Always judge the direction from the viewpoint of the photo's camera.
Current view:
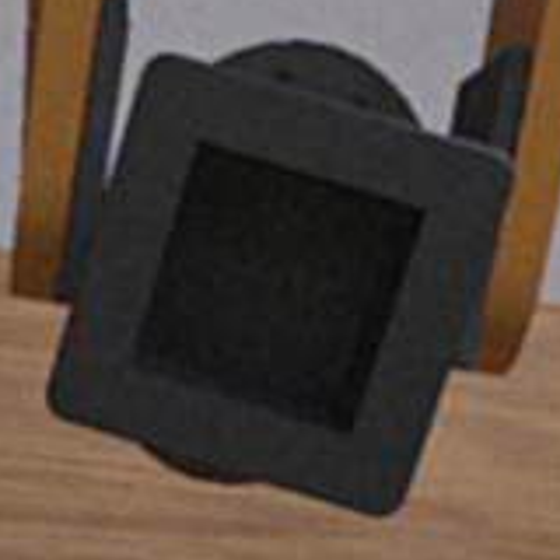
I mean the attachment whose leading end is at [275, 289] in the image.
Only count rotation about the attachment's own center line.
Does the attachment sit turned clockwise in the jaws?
Yes
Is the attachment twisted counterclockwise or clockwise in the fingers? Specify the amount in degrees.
Clockwise, 7.8°
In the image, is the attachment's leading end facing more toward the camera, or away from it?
Toward
